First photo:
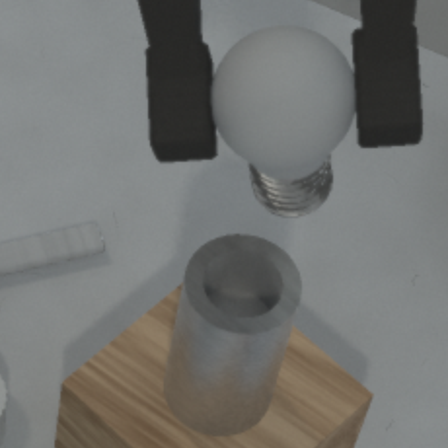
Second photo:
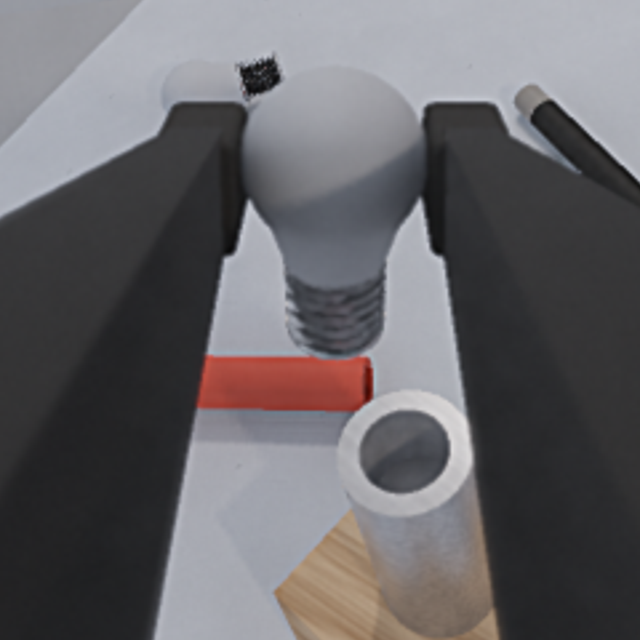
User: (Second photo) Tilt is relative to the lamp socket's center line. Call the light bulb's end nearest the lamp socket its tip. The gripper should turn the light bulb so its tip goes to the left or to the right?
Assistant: So the tip goes to the right.
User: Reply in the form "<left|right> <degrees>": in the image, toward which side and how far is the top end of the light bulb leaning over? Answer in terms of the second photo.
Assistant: right 12
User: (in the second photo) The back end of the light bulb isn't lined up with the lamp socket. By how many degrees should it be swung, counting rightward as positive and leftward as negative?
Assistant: -12°
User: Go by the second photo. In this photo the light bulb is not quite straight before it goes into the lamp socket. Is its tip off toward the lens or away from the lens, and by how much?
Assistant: Toward the lens, 2°
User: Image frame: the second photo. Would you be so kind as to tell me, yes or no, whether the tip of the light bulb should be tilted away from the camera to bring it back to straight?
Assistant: Yes
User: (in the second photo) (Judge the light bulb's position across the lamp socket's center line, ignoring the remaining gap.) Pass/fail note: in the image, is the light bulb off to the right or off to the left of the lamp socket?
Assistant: Off to the left
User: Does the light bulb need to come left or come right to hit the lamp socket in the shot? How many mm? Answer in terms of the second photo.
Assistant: Right, 4.2 mm
